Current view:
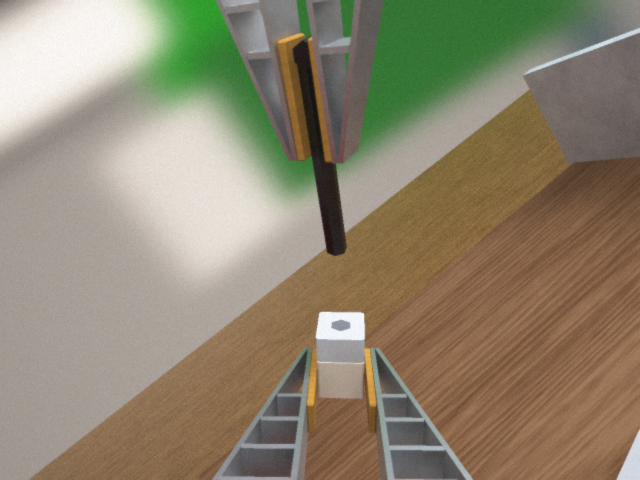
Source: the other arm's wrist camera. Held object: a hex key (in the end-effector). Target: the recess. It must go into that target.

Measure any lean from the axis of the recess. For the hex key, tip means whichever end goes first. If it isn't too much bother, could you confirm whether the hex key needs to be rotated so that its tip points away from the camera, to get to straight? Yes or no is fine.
No
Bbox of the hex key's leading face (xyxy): [328, 246, 345, 255]
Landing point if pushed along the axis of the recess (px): x=338, y=325
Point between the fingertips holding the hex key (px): x=323, y=155
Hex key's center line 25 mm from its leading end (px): x=326, y=179
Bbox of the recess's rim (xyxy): [331, 319, 350, 331]
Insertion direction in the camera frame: [0.03, 0.93, 0.37]
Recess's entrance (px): x=340, y=325

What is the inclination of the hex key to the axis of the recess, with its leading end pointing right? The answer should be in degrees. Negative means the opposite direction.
+6

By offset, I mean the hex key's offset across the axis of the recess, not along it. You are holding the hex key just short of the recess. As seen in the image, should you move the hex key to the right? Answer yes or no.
Yes

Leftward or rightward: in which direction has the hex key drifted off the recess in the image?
Leftward

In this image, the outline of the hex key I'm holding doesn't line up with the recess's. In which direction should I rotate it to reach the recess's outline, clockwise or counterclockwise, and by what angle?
Counterclockwise, 11°.

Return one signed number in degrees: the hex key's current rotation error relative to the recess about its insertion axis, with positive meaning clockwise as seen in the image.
11
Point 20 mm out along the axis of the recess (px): x=340, y=273
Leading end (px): x=337, y=251
